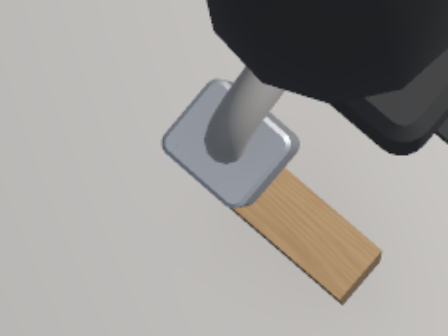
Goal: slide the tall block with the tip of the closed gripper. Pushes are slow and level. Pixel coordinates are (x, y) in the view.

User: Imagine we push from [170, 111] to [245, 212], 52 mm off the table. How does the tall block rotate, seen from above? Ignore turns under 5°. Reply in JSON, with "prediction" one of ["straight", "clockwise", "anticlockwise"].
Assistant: {"prediction": "anticlockwise"}
